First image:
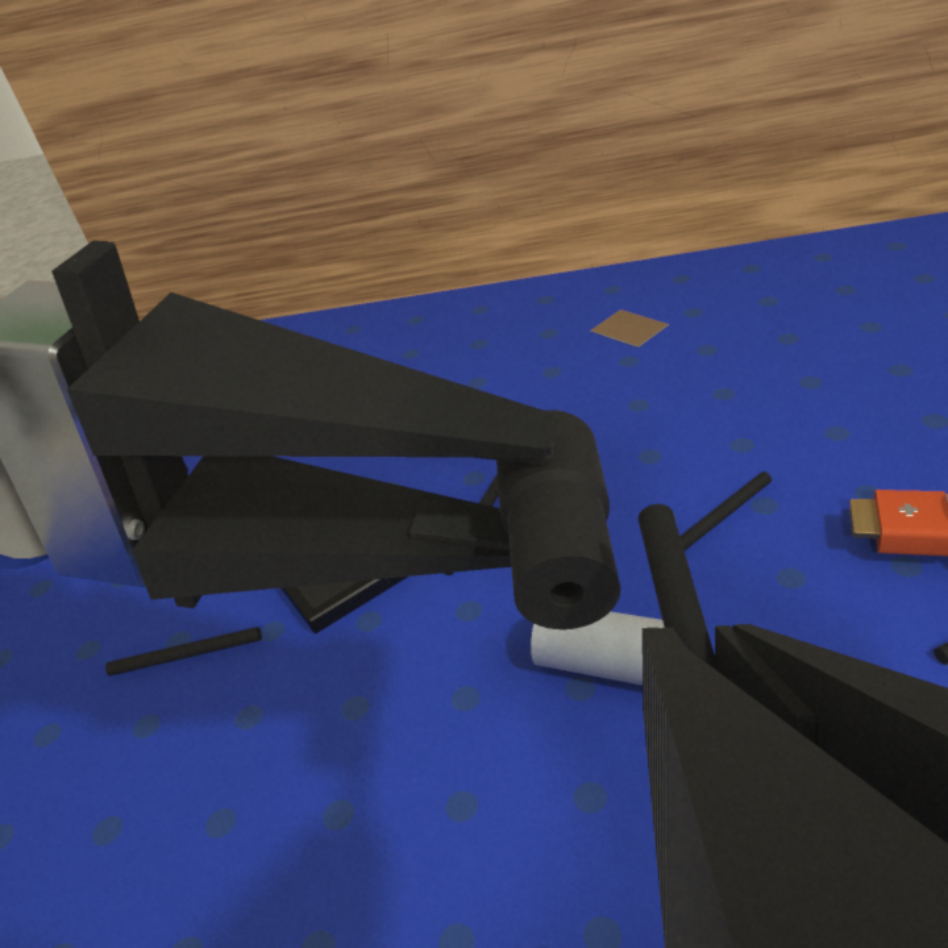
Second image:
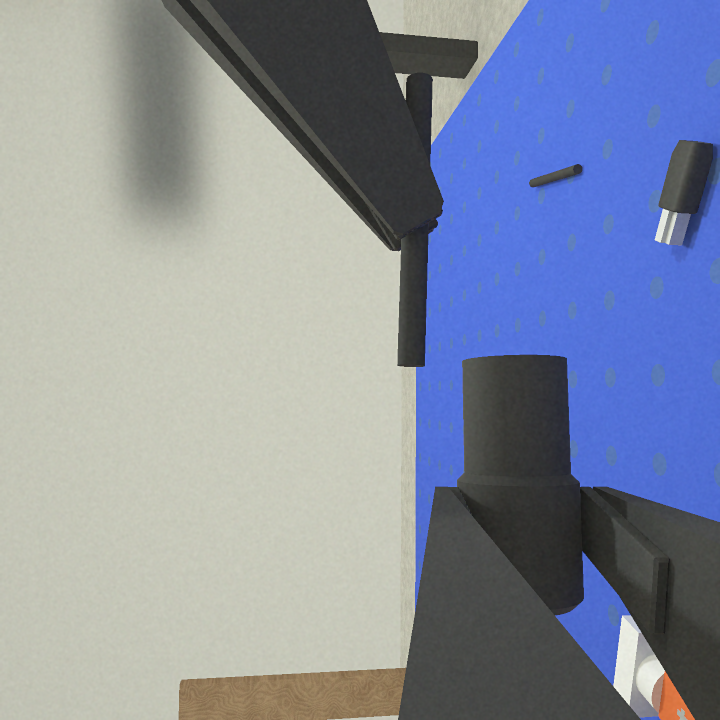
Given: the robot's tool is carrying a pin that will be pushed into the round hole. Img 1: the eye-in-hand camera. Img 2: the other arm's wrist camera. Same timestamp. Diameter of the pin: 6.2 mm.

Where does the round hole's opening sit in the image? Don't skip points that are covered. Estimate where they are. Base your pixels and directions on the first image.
(567, 594)

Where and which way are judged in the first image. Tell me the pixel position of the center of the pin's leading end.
(655, 516)

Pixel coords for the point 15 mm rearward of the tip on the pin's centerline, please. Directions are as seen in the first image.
(672, 581)

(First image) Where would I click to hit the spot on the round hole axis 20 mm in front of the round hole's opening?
(579, 680)

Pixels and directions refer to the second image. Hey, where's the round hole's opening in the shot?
(513, 360)

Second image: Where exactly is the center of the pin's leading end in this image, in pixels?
(411, 365)

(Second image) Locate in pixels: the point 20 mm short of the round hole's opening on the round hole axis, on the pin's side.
(510, 262)

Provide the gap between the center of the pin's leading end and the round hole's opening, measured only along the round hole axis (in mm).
0.3 mm

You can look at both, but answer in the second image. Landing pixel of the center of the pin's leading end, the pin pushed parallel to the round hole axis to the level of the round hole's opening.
(411, 367)

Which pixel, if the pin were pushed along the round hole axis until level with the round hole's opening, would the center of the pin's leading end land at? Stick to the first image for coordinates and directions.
(655, 515)

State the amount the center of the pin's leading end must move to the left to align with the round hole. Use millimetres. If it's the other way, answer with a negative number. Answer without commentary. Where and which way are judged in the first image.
18.5

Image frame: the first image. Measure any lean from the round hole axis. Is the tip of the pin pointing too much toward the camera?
Yes

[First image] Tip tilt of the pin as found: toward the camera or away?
As found, the tip is tilted 2° toward the camera.

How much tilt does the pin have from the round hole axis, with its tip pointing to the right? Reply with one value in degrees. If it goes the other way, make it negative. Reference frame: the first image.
1

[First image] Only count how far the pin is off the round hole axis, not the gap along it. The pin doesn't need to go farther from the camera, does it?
Yes, it does.

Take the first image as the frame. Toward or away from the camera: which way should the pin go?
Away from the camera

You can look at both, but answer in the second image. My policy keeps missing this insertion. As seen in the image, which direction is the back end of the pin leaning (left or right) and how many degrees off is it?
Right, 2 degrees

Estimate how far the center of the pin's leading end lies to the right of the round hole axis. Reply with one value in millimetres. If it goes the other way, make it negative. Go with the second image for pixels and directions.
-21.4

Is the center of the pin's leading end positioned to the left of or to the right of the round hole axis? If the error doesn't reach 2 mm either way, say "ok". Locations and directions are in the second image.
left
